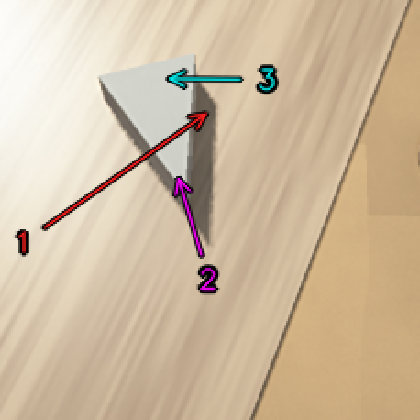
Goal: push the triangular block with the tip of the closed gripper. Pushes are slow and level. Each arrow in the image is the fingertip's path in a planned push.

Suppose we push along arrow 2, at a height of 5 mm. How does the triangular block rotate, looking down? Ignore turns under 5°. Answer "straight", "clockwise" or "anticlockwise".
straight

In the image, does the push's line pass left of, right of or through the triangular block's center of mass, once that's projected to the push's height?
Through it

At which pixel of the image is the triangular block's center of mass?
[160, 116]

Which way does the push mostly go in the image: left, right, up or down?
up
